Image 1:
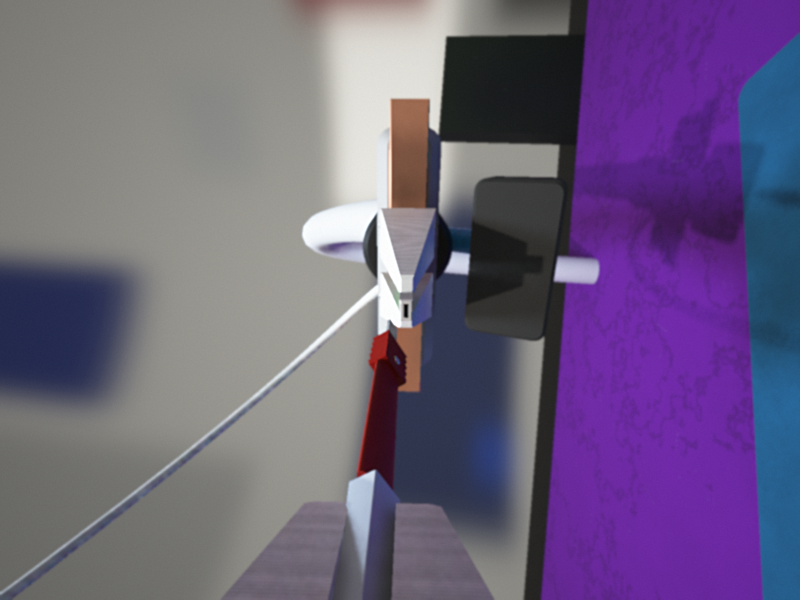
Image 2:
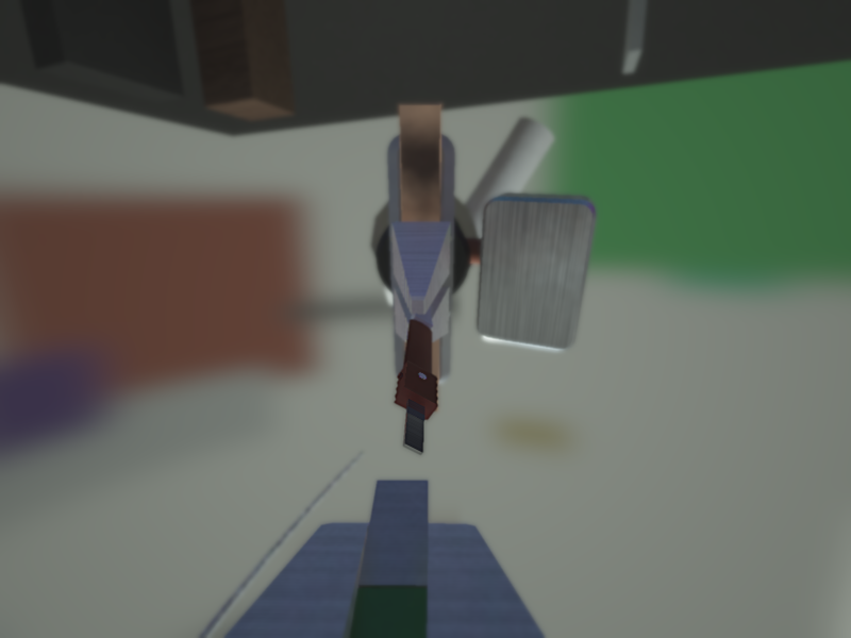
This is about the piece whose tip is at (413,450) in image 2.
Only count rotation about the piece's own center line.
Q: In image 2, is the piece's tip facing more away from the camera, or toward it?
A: Toward

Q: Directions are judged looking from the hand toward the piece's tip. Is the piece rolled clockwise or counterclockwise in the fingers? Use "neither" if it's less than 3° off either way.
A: Counterclockwise

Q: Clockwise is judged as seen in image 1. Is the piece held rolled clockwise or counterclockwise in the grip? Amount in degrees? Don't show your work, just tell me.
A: Counterclockwise, 32°

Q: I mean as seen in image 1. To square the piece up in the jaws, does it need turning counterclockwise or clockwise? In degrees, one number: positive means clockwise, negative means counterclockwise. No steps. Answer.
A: +32
